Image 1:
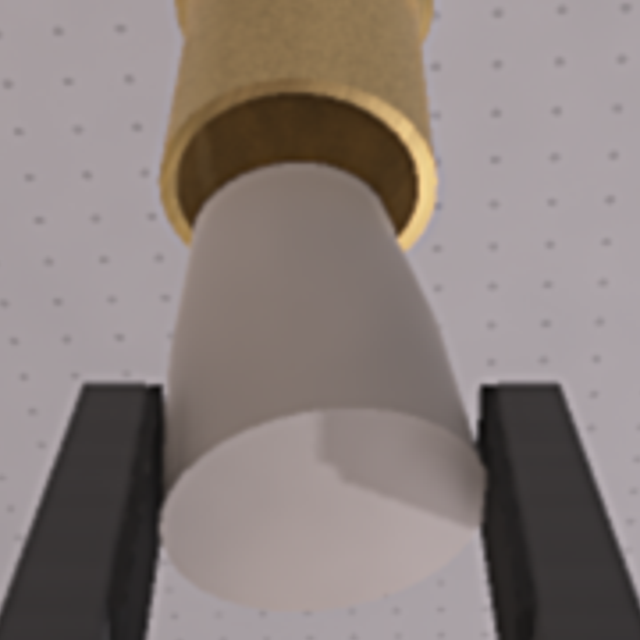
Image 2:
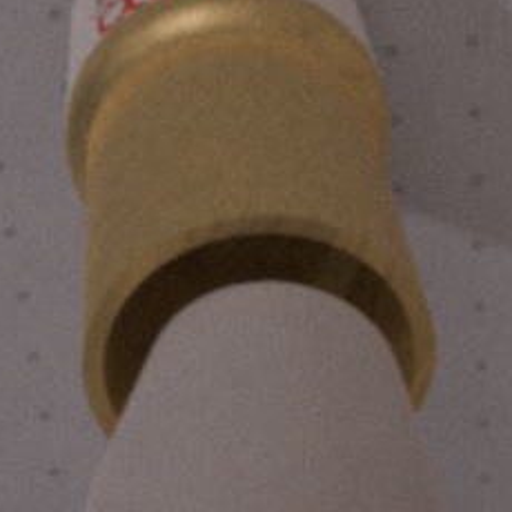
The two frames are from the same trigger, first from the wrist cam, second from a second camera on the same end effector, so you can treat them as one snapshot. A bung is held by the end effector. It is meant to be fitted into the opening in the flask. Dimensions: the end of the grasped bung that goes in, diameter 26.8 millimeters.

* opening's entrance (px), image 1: (297, 189)
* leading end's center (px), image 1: (290, 237)
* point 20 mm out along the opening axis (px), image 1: (292, 329)
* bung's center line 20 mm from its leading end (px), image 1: (310, 390)
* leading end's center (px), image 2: (272, 388)
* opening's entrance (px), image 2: (259, 364)
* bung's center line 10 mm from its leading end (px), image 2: (269, 471)
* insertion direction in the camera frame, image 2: [-0.04, -0.41, 0.91]
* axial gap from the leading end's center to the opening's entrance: 5 mm
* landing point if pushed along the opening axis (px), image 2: (266, 346)
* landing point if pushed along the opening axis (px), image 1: (291, 202)
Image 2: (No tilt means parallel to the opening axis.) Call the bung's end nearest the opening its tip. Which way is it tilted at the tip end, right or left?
right
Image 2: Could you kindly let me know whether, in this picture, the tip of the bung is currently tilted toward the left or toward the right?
The tip is tilted toward the right.
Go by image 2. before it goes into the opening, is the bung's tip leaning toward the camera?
no
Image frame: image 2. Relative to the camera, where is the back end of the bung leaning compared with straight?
Toward the camera
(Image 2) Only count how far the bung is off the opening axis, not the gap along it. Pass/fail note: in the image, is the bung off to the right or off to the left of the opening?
Off to the right
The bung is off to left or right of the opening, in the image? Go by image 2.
Right
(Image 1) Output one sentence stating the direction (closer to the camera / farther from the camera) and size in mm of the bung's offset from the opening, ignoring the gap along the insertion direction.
The bung is 2 mm farther from the camera.
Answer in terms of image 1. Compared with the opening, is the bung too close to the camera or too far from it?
Too far
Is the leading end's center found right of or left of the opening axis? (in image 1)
left
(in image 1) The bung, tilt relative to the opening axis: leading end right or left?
left
